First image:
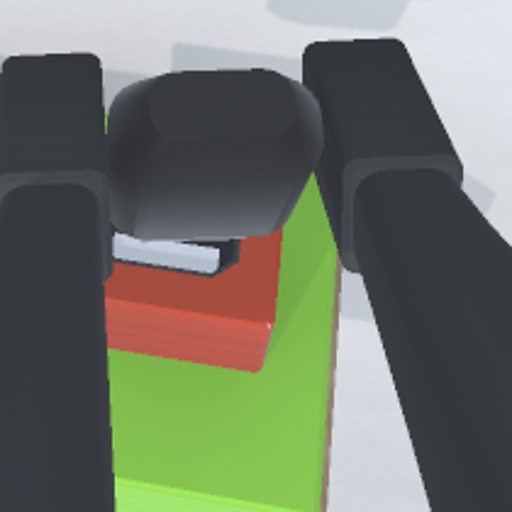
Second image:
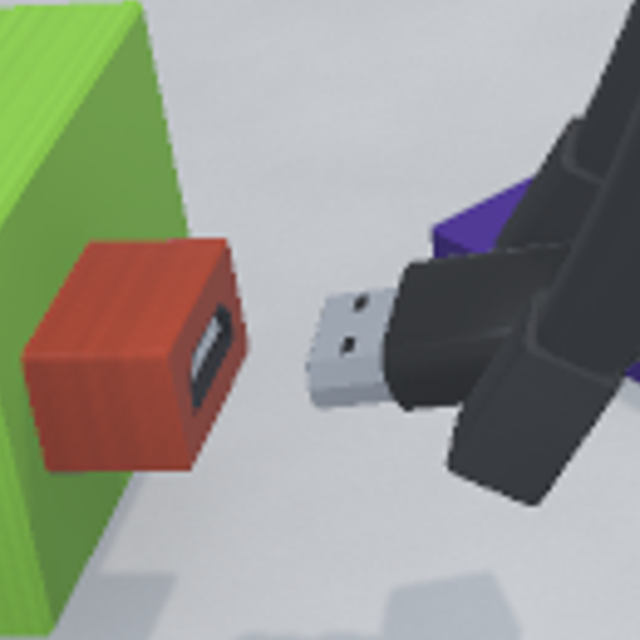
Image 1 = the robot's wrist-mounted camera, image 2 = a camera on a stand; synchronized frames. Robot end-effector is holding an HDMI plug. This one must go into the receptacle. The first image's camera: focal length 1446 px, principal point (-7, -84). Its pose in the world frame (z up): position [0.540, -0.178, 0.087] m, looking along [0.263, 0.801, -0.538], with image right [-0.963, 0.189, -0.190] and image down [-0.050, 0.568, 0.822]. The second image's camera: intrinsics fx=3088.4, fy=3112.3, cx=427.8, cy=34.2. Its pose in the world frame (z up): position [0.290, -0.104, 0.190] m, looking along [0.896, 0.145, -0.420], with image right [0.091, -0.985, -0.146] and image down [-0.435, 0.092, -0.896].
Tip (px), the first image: (191, 218)
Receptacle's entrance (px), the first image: (166, 244)
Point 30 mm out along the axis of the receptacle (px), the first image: (174, 118)
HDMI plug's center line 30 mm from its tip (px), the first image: (217, 121)
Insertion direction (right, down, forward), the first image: [0.07, 0.56, 0.83]
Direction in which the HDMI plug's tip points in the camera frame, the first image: [0.06, 0.44, 0.90]
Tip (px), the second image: (323, 345)
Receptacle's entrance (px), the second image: (210, 352)
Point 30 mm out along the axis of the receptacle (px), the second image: (491, 348)
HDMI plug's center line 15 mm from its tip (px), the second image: (460, 329)
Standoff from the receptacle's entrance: 0.0131 m
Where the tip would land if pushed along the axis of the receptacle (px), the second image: (200, 347)
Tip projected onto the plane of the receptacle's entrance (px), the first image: (186, 266)

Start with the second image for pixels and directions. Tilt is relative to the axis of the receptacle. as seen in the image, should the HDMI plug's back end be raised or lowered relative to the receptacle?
it should be lowered.

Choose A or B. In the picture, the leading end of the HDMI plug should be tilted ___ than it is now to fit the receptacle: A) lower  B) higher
B

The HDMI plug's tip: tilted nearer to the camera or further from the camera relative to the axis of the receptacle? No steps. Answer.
Further

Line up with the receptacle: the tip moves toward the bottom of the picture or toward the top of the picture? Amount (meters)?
Down, 0.0006 m

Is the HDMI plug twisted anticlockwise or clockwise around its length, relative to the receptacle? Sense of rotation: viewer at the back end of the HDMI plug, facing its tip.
Anticlockwise

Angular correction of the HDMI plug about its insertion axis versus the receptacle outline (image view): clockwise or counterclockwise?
clockwise

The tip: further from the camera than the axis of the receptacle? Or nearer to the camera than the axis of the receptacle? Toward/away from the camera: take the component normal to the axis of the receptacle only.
Nearer

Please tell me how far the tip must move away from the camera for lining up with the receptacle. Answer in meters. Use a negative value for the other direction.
+0.0031

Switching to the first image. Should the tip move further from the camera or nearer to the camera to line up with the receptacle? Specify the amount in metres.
Further, 0.0022 m
